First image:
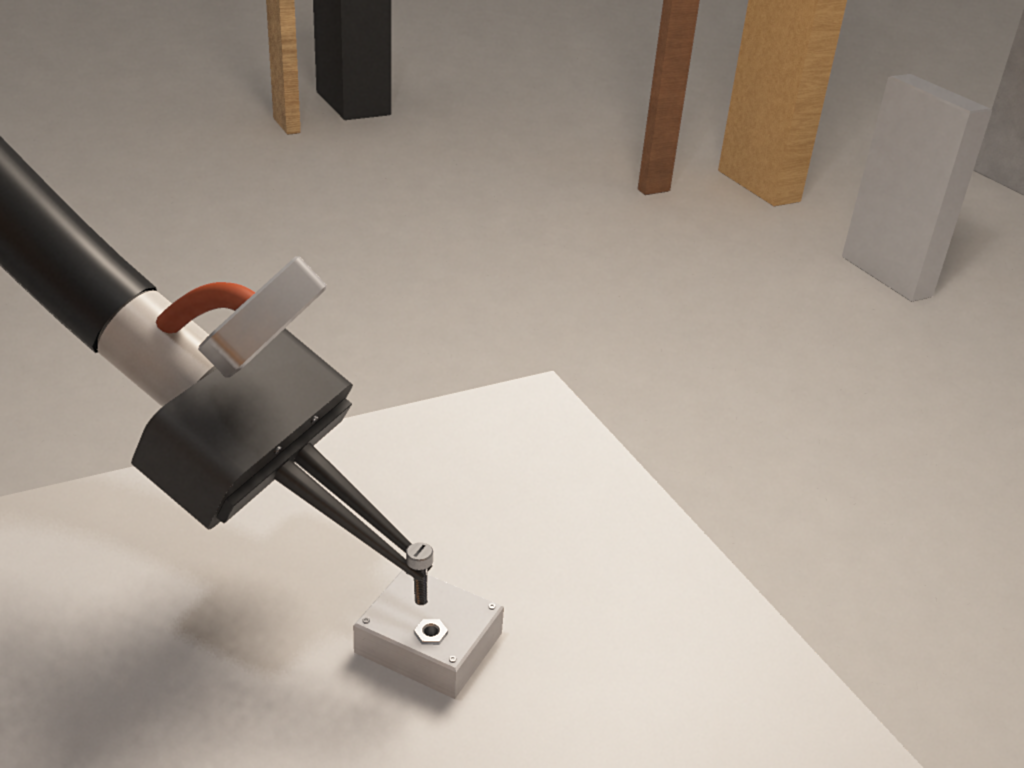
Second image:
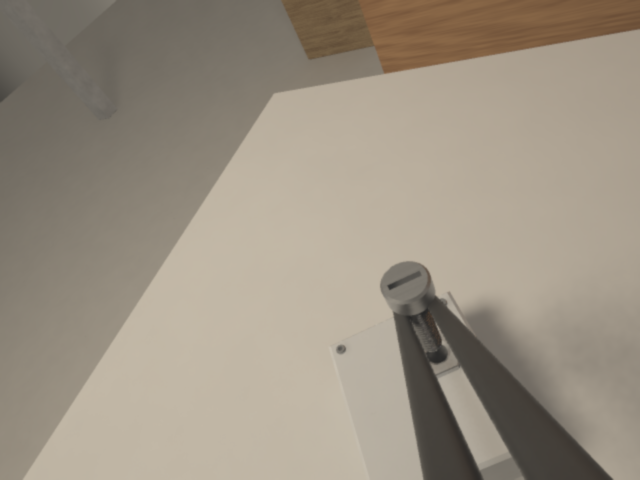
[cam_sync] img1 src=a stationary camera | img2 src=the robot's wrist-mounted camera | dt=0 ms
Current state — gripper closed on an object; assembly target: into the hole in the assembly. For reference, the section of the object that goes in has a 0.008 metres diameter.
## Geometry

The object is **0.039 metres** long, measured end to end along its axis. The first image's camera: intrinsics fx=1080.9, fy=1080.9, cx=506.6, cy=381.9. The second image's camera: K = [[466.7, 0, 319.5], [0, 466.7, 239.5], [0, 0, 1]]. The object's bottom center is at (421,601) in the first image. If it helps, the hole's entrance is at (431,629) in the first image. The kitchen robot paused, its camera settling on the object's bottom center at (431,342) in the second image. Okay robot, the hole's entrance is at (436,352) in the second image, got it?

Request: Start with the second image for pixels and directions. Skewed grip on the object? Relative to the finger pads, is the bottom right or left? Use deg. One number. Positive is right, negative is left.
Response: -2

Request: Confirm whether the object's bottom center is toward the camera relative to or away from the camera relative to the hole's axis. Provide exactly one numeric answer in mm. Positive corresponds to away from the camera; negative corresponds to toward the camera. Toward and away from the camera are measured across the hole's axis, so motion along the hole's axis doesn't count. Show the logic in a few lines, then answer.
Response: The second image: bottom at (431,342), hole at (436,352)
The first image: bottom at (421,601), hole at (431,629)
Let g be the gap along the axis, d the offset away from the second image's camera, and s the offset to the right in the second image
s ≈ -0.1 mm
In the second image it looks 3.8 mm out along the axis: 0.5 g + 0.87 d = 3.8
In the first image it looks 16.1 mm out along the axis: 0.68 g - 0.36 d - 0.63 s = 16.1
Solving: g = 19.9 mm, d = -7.0 mm
=> -7.0

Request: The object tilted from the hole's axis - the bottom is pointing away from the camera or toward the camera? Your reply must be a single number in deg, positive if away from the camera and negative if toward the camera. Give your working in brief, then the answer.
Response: Bottom at (431,342)
30 mm back along its center line: (411,296)
If it were straight, that would be at (408,295)
The difference has a component of 2.8 px toward the camera
At about 2.65 px/mm, that's 2.8 / 2.65 = 1.1 mm
Its top leans asin(1.1 / 30) = 2° that way, so its bottom points away from the camera
=> 2
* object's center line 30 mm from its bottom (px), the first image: (420,562)
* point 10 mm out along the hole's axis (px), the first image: (431,617)
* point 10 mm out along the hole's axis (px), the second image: (430,339)
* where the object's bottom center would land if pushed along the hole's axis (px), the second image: (443,367)
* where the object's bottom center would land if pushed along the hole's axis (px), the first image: (420,625)

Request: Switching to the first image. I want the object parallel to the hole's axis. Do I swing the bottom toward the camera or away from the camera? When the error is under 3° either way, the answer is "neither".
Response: neither
